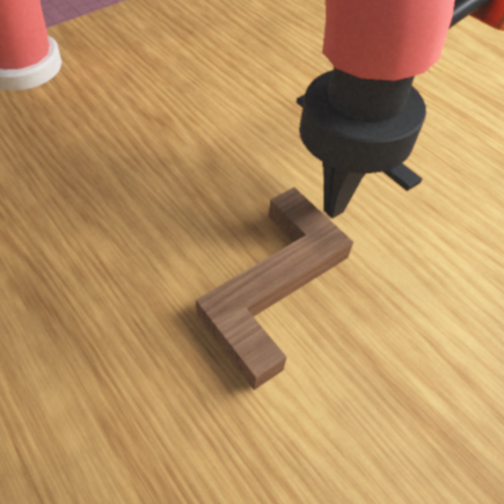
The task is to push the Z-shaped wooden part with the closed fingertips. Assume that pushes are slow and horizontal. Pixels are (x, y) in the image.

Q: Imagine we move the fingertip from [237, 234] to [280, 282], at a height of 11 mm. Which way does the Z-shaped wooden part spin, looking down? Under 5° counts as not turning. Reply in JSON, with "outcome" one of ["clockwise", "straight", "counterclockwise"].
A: {"outcome": "straight"}
